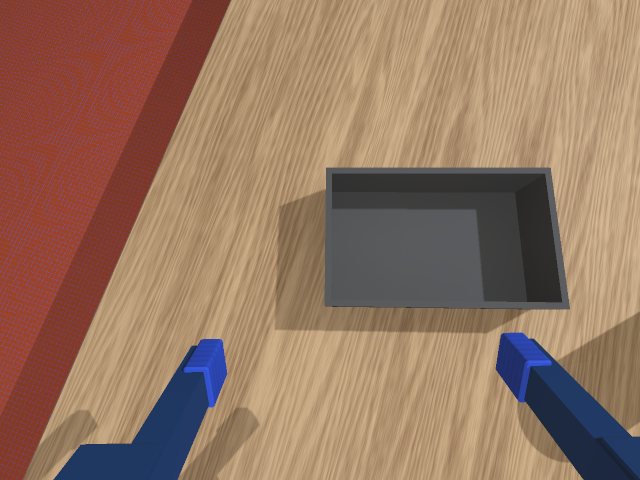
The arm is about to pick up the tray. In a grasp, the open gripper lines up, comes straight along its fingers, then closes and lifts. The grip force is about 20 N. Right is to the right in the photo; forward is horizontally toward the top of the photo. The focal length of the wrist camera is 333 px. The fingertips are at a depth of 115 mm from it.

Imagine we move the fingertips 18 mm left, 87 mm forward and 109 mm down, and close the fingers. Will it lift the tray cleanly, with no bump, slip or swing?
Yes.

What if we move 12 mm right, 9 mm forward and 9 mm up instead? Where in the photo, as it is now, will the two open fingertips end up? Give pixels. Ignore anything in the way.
(255, 331) and (547, 325)

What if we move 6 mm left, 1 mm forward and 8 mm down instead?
(216, 349) and (470, 344)

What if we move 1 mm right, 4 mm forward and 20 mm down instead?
(243, 340) and (474, 336)

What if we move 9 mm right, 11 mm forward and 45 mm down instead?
(272, 320) and (467, 316)

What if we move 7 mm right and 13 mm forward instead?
(246, 318) and (513, 312)

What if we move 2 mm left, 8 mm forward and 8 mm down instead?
(228, 332) and (479, 327)

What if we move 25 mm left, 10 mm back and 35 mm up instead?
(76, 418) and (465, 412)

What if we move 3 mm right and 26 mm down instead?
(251, 348) and (474, 343)
